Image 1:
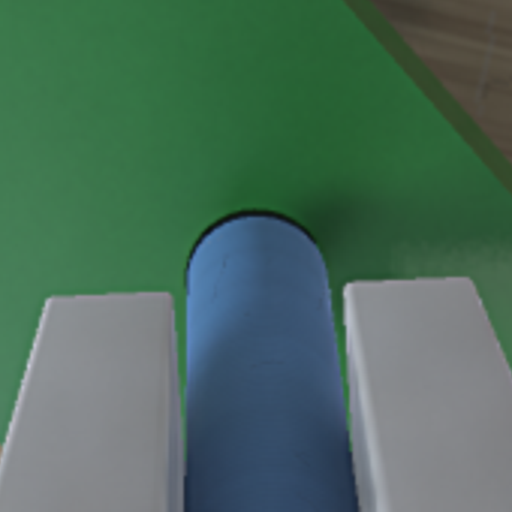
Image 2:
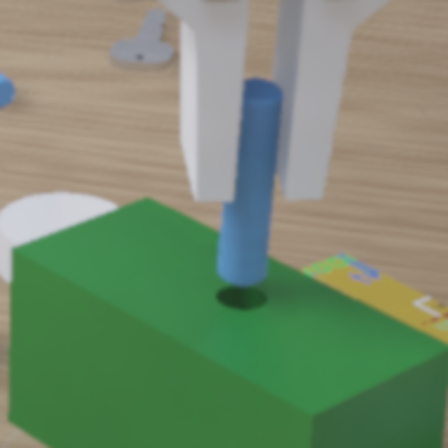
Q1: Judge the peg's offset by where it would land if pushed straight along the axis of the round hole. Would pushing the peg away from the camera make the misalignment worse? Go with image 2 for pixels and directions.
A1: Yes
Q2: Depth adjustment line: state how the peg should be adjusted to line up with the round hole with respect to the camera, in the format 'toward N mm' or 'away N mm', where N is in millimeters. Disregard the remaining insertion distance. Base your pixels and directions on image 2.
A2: toward 1.4 mm
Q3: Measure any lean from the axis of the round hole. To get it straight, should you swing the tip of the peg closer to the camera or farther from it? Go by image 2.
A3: closer
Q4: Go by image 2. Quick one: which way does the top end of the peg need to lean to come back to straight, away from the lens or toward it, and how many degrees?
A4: Away from the lens, 9°
